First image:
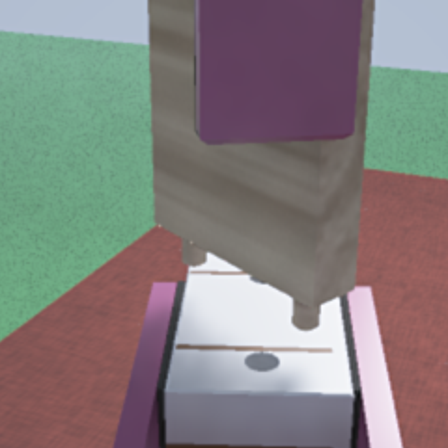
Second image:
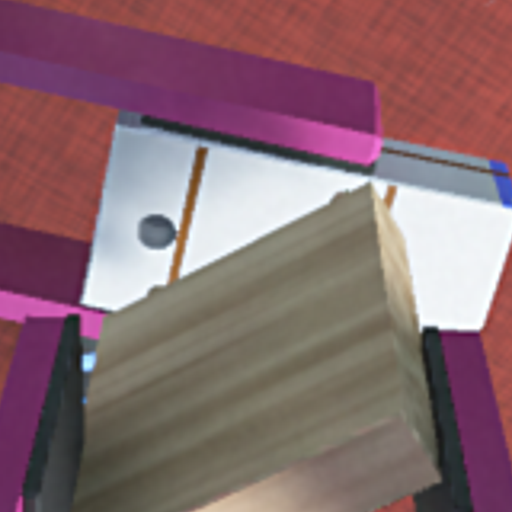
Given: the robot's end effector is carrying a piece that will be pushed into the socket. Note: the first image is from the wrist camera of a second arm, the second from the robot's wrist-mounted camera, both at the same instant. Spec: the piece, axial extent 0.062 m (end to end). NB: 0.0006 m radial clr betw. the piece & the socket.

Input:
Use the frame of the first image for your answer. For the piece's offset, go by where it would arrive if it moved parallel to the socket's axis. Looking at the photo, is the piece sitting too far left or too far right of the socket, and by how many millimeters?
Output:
Too far left, 3.1 mm

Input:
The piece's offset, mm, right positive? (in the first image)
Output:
-3.1 mm

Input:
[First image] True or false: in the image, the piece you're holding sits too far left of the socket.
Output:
True

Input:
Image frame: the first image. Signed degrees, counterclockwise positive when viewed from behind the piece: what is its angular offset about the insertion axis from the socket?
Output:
+43

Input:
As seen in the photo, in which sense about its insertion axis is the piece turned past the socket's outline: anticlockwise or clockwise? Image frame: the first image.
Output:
anticlockwise

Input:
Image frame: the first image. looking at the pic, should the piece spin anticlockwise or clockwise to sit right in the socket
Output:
clockwise

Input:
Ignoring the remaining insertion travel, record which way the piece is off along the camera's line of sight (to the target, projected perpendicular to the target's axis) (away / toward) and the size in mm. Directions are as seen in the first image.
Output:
Toward, 1.4 mm

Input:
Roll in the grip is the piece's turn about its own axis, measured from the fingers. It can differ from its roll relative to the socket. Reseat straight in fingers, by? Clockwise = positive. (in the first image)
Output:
+32°
